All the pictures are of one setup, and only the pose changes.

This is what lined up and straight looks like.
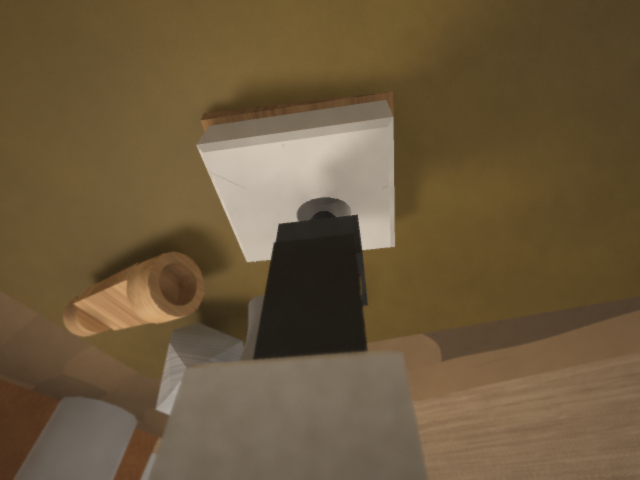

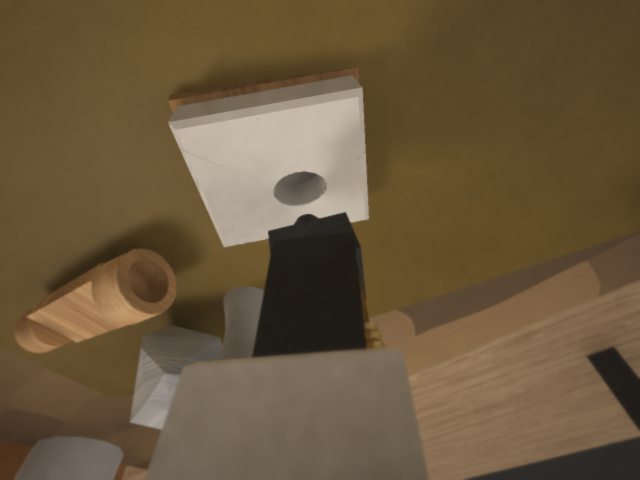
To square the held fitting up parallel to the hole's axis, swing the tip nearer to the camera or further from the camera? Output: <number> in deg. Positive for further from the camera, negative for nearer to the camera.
0
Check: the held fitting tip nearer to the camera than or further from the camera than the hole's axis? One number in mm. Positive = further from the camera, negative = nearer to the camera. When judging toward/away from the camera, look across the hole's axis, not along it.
6.0
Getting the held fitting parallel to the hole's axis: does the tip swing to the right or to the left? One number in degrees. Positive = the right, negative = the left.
3
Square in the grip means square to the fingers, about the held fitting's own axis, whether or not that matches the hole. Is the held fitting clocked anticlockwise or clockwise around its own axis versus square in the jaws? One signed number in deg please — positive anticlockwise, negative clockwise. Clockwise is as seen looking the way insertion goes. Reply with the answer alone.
0

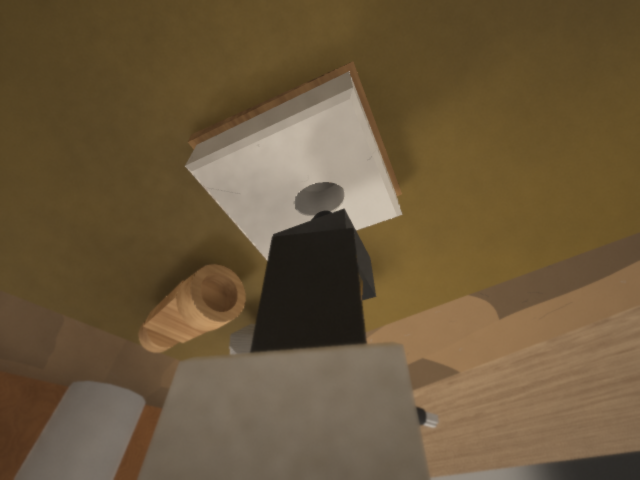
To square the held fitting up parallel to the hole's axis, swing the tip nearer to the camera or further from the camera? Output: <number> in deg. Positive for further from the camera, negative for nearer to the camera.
-2
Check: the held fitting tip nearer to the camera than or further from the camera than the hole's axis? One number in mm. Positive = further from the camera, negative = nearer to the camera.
2.4
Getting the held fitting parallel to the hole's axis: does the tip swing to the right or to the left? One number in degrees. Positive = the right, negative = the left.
-1
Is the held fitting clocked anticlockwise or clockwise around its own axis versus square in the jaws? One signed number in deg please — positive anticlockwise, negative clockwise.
16

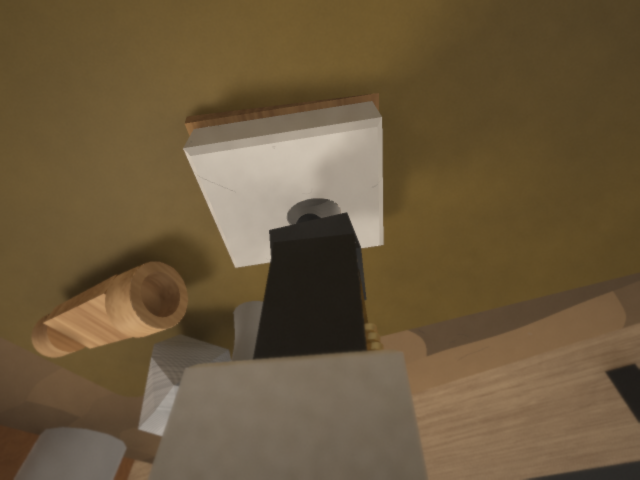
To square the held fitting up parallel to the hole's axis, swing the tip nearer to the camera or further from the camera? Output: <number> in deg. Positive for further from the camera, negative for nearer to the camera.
-1
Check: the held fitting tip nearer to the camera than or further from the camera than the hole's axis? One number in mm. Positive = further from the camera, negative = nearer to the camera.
0.3
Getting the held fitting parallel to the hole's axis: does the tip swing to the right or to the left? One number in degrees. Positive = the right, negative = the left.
5
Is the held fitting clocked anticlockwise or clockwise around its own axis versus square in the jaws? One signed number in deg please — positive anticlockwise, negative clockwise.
0

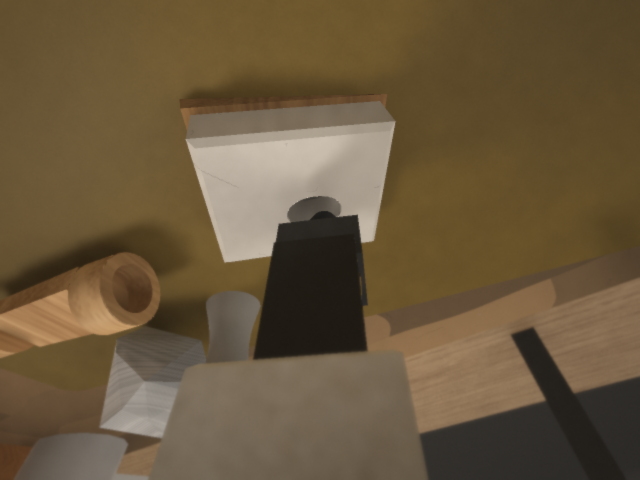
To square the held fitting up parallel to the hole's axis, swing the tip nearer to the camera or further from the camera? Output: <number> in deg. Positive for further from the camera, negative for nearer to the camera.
-7
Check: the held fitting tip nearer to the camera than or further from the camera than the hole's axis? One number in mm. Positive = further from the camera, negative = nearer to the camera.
1.4
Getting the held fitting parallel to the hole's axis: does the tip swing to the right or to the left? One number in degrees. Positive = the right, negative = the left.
-11
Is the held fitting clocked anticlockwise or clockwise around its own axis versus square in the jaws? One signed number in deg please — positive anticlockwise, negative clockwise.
0

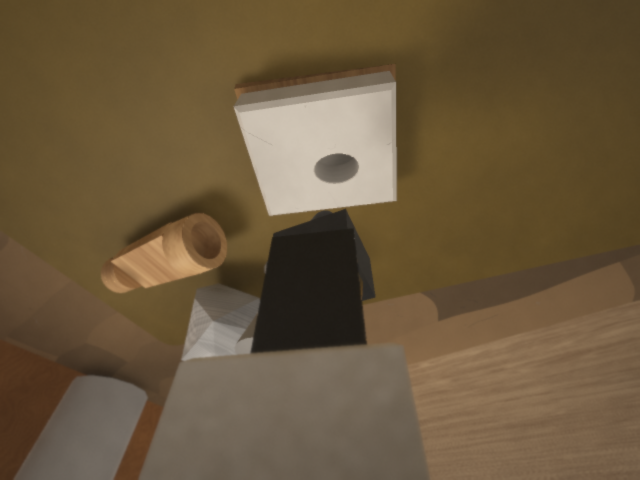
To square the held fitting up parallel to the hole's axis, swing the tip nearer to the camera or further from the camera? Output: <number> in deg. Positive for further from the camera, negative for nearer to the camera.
0
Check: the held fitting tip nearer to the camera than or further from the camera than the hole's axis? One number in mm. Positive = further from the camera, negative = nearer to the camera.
1.1
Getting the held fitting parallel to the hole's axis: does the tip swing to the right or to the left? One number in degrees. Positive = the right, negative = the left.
0
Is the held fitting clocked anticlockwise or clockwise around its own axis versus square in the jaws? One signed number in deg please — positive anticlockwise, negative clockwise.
15

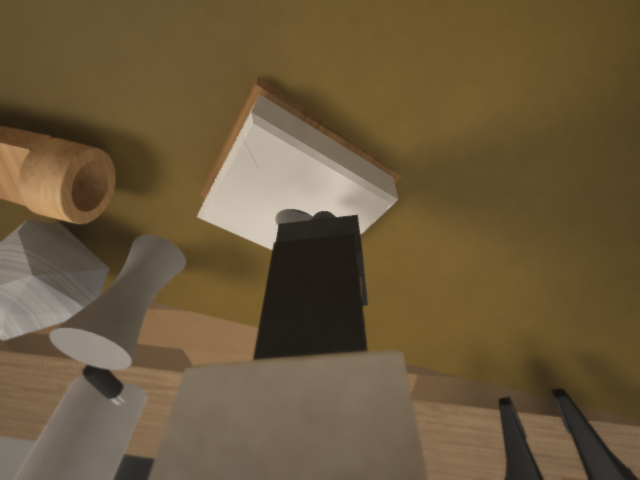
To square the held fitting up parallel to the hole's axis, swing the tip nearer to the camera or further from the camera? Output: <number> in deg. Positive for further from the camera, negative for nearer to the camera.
-4
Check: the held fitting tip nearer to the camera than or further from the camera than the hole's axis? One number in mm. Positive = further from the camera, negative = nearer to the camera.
-12.7
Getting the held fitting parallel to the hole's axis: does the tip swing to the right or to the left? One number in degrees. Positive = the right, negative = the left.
1
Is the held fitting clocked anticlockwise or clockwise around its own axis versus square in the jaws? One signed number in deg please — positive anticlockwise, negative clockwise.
0

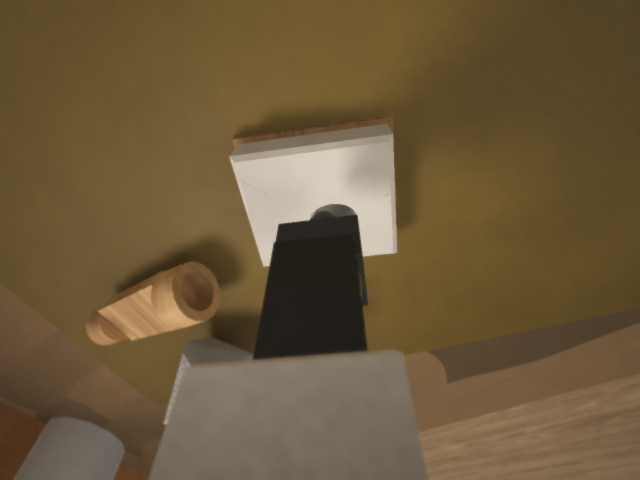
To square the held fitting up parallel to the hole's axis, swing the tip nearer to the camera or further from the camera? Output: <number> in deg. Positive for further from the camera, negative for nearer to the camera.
8
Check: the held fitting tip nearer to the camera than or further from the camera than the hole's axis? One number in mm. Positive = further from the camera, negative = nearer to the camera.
-9.2
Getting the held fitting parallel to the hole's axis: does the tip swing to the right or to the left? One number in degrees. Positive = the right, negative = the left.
1
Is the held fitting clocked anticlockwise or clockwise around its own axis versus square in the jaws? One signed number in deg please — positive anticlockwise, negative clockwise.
0
